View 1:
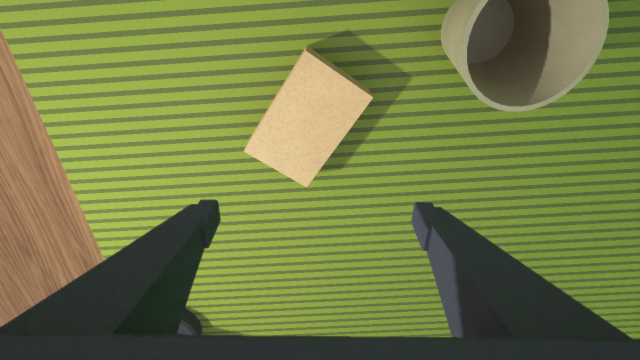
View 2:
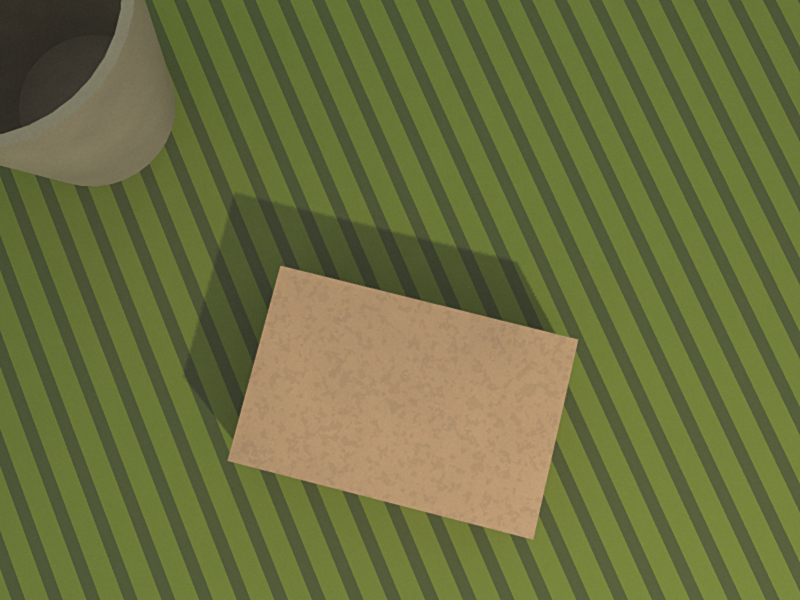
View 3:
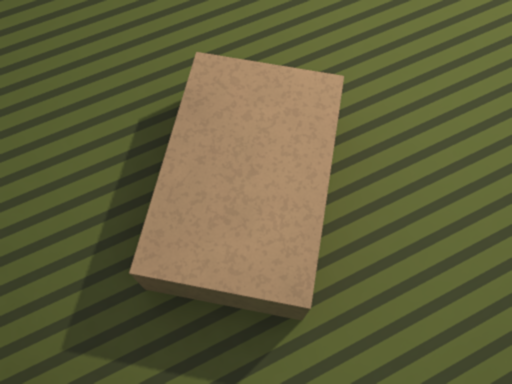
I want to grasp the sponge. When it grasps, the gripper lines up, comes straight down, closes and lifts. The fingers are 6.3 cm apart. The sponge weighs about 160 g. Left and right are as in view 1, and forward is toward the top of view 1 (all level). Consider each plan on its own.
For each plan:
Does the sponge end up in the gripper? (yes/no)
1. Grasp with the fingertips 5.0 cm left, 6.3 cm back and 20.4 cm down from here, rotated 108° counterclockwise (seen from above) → no
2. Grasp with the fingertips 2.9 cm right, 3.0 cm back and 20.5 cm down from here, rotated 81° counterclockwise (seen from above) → no
